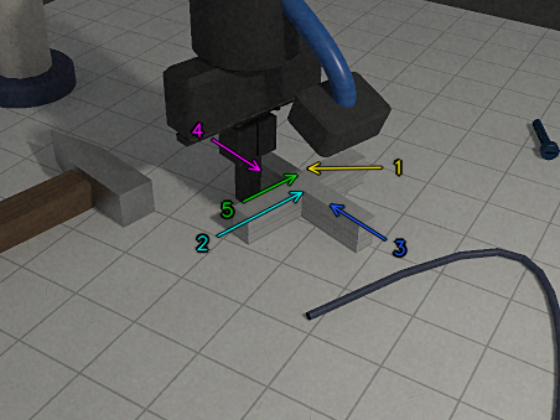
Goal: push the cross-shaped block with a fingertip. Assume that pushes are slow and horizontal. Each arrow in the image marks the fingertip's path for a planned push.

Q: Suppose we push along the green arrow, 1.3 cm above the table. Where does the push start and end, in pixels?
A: From [243, 201] to [295, 175]

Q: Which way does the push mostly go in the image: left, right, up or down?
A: right

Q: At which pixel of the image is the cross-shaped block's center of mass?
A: [302, 193]

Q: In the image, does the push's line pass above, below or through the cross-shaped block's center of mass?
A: Above it

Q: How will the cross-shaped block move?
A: It slides, and turns clockwise by about 20° (seen from above).
